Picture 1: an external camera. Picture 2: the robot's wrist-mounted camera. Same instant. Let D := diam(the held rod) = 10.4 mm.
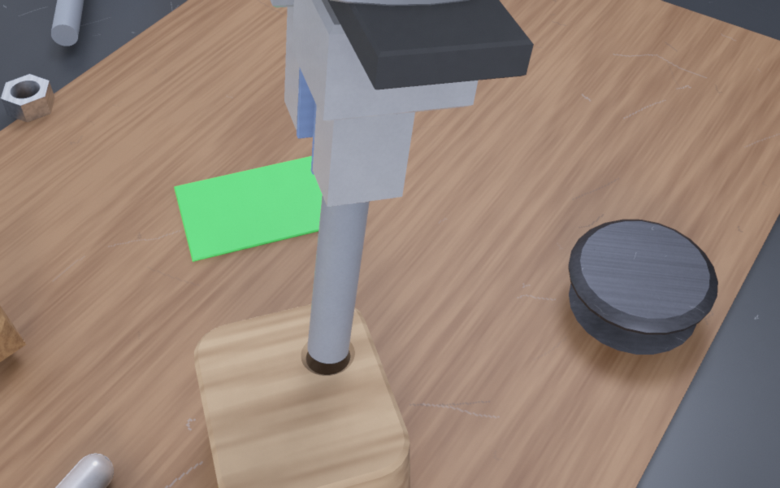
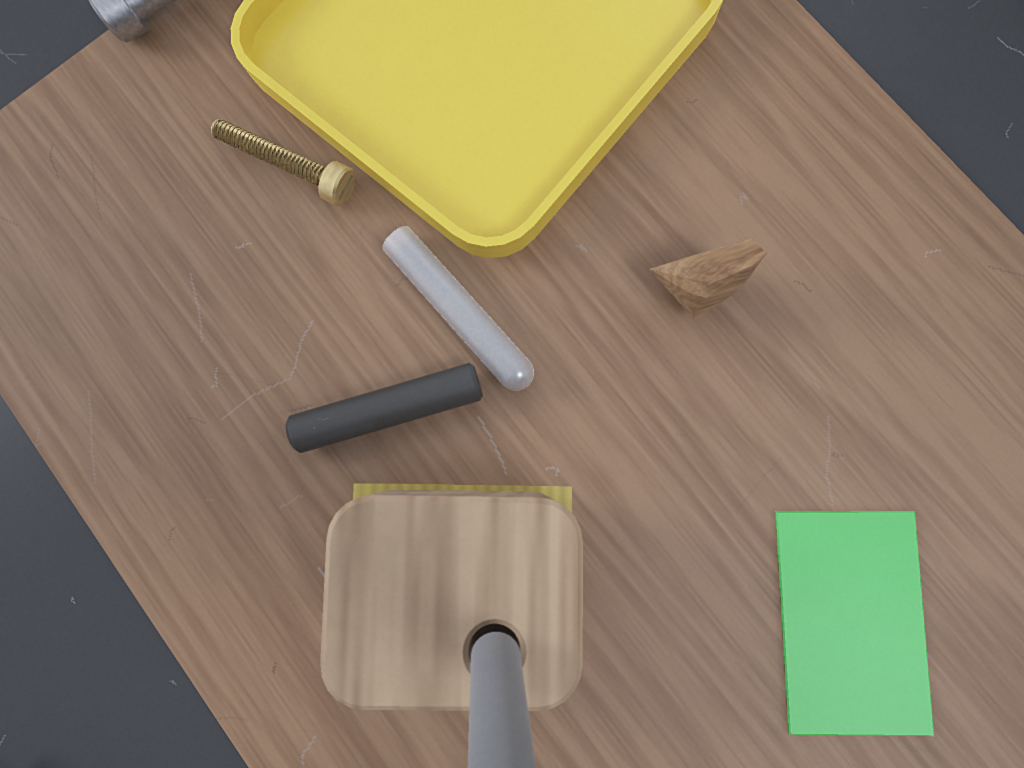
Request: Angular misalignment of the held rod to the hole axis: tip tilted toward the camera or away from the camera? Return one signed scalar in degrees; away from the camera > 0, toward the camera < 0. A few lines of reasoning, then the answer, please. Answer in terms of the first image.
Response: If it were straight, the held rod would be seen about 40° from end-on
It's seen about 43° from end-on
Its rear end leans 43 - 40 = 3° away from the camera, so its tip points toward the camera
So: -3
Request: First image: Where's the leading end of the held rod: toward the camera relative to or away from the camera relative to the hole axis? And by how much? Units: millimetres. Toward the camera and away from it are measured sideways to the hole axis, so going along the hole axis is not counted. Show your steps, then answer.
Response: The first image: tip at [328, 348], hole at [327, 354]
The second image: tip at [495, 656], hole at [494, 652]
Let g be the gap along the axis, d the offset away from the first image's camera, and s the offset to the right in the first image
s ≈ 0.2 mm
In the first image it looks 1.5 mm out along the axis: 0.63 g + 0.77 d = 1.5
In the second image it looks 0.2 mm across the axis (right is positive): 0.98 d - 0.19 s = 0.2
Solving: g = 2.1 mm, d = 0.2 mm
So: away, 0.2 mm
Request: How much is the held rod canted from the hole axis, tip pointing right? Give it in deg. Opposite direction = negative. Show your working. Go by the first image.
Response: Tip at [328, 348]
30 mm back along its center line: [338, 257]
If it were straight, that would be at [319, 263]
The difference has a component of 20.1 px right
At about 4.4 px/mm, that's 20.1 / 4.4 = 4.6 mm
Its rear end leans asin(4.6 / 30) = 9° that way, so its tip points left
So: -9
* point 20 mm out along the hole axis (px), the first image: [322, 300]
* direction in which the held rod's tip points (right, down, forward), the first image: [-0.13, 0.76, 0.64]
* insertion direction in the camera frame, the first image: [0.02, 0.72, 0.70]
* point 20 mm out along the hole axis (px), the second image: [494, 683]
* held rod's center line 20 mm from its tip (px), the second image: [498, 707]
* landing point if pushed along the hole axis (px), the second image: [495, 653]
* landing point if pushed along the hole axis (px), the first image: [328, 353]
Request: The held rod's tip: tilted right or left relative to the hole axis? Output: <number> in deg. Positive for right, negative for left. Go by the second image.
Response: -1
